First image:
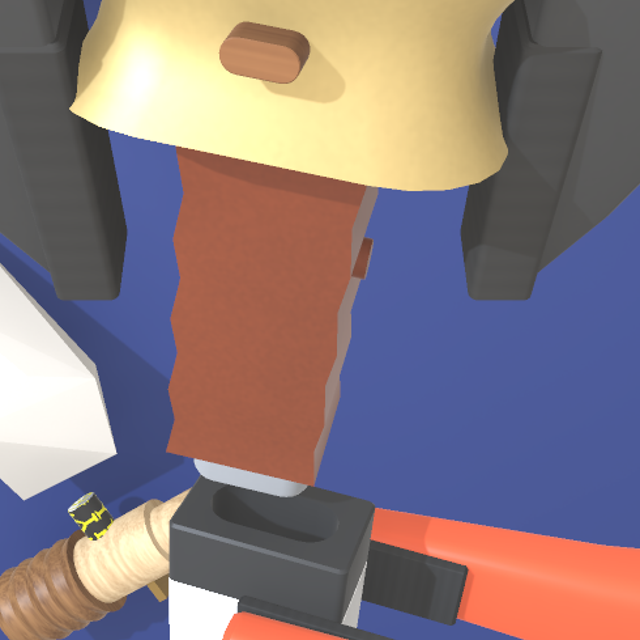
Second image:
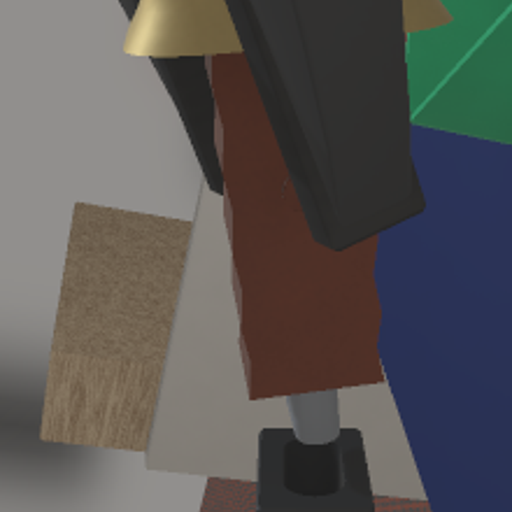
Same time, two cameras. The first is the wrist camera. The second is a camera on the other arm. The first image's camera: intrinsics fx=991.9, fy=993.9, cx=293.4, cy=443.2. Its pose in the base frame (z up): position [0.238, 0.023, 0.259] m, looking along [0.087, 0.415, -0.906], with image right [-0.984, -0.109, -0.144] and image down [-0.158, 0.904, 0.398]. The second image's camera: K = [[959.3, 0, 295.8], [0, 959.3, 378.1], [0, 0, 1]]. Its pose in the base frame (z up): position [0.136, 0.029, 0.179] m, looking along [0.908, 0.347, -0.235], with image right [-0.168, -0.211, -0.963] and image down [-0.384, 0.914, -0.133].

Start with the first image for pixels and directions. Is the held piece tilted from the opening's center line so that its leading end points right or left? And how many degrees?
Left, 2°
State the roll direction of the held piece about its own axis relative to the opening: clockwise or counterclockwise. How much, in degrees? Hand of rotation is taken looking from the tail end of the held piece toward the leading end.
Counterclockwise, 6°
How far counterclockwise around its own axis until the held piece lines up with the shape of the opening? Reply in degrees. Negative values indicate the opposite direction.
-6
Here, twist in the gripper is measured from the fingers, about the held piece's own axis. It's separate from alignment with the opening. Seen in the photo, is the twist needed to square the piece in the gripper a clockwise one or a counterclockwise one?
It's a counterclockwise twist.
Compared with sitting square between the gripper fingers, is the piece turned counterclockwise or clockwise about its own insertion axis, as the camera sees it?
Clockwise
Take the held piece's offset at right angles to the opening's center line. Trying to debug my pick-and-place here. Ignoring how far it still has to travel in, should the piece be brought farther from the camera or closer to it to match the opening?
Closer
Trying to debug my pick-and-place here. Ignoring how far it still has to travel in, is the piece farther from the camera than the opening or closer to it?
Farther
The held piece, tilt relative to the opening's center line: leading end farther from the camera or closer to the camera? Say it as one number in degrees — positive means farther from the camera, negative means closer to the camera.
6
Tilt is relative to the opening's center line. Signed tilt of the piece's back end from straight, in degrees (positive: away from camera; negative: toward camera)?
-6°
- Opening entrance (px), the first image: (274, 512)
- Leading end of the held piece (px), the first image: (251, 472)
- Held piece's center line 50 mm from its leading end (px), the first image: (294, 98)
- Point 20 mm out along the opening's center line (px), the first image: (284, 384)
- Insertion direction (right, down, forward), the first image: [-0.07, 0.80, 0.59]
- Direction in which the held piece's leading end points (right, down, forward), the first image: [-0.11, 0.73, 0.67]
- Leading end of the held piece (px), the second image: (312, 418)
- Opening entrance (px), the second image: (312, 464)
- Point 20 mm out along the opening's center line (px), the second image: (314, 327)
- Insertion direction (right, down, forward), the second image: [-0.01, 0.92, 0.38]
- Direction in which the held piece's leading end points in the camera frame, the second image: [0.08, 0.89, 0.45]
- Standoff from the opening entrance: 5.4 mm
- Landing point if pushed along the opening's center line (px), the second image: (312, 453)
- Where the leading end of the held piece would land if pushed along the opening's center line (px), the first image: (249, 505)
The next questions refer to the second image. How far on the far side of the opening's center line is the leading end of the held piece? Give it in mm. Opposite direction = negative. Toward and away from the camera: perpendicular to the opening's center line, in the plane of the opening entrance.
3.5
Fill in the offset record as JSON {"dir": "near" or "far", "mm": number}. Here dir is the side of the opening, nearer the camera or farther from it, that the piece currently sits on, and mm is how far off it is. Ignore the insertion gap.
{"dir": "far", "mm": 3.5}
